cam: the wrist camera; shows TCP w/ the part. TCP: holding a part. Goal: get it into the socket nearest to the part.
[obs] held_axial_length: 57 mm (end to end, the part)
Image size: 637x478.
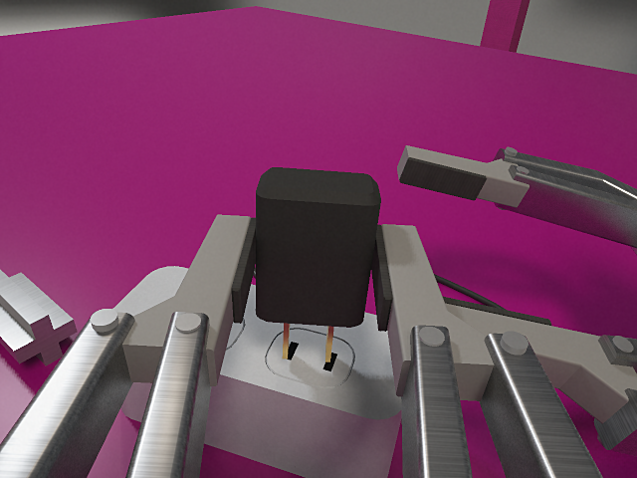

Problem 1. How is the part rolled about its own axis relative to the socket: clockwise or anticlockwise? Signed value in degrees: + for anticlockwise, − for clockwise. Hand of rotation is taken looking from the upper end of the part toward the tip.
16
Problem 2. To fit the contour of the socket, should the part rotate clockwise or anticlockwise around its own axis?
clockwise
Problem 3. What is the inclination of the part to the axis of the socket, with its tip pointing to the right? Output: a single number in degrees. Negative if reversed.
-1
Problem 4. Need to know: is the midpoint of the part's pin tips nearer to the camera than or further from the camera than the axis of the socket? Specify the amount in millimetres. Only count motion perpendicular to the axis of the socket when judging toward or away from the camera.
nearer, 1.4 mm
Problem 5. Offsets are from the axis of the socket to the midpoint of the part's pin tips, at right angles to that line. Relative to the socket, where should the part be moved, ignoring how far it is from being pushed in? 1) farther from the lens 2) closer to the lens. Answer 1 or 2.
1
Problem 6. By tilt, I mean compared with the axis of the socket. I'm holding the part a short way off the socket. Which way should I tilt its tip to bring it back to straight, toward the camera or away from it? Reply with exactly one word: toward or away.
away
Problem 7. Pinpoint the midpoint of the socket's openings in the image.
[310, 356]
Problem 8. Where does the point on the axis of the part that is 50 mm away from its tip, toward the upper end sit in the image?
[317, 204]
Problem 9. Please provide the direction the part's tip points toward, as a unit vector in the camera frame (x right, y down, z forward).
[-0.07, 0.86, 0.50]
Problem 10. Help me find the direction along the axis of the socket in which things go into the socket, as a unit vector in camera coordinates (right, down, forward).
[-0.05, 0.83, 0.55]
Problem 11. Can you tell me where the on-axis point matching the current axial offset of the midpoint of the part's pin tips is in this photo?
[310, 350]
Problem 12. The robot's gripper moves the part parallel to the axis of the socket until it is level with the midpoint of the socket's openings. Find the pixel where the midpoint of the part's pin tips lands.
[306, 359]
